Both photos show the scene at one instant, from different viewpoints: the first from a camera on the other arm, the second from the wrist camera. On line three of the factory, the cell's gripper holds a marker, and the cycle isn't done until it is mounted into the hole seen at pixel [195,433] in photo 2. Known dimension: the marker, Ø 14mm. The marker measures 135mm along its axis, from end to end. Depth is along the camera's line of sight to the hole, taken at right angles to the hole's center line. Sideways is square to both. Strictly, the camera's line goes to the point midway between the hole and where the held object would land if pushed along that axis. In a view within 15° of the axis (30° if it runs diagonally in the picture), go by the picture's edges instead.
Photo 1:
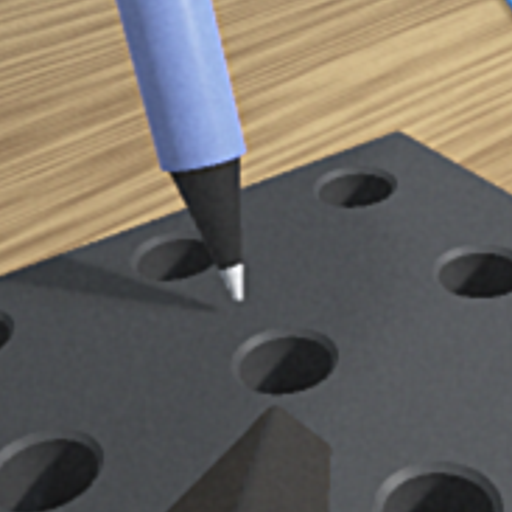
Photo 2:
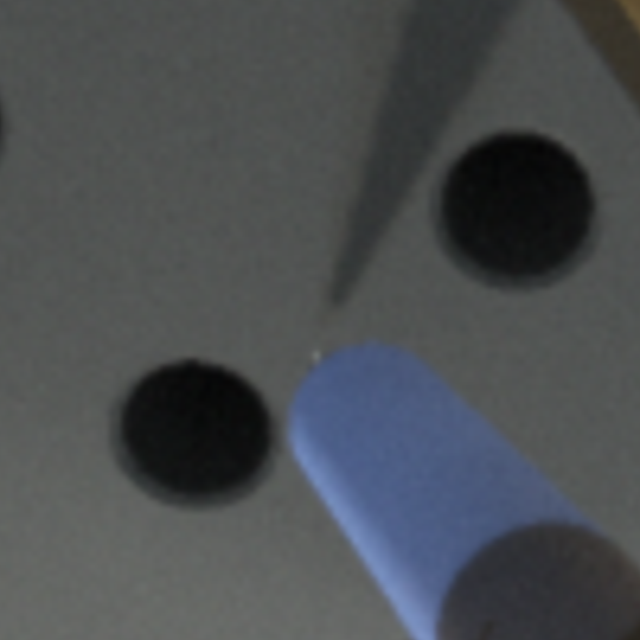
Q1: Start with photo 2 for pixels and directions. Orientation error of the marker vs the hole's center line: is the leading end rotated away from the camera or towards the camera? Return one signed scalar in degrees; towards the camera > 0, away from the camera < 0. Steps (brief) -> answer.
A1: Leading end at x=319, y=361
50 mm back along its center line: x=441, y=506
If it were straight, that would be at x=257, y=603
The difference has a component of 130.2 px towards the camera
At about 11.85 px/mm, that's 130.2 / 11.85 = 11.0 mm
Its rear end leans asin(11.0 / 50) = 13° that way, so its leading end points away from the camera
So: -13
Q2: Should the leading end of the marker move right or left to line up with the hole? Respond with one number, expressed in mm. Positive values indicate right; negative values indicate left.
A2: -9.4
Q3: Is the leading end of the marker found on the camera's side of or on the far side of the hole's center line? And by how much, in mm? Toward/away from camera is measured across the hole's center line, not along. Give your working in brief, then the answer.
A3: Photo 2: leading end at x=319, y=361, hole at x=195, y=433
Photo 1: leading end at x=238, y=298, hole at x=284, y=359
Let g be the gap along the axis, d the offset away from photo 2's camera, and s the offset to the right in photo 2
s ≈ 9.4 mm
In photo 2 it looks -10.8 mm out along the axis: 0.43 g + 0.9 d - 0.05 s = -10.8
In photo 1 it looks 11.3 mm out along the axis: 0.79 g - 0.31 d + 0.53 s = 11.3
Solving: g = 2.9 mm, d = -12.9 mm
So: Camera's side, 12.9 mm
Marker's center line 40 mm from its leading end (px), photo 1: x=177, y=56
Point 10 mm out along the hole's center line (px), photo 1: x=277, y=308
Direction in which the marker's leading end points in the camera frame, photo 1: [0.19, 0.91, 0.37]
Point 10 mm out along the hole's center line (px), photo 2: x=179, y=474
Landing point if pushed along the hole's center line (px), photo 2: x=322, y=350
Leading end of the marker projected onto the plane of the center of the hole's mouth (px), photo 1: x=240, y=313
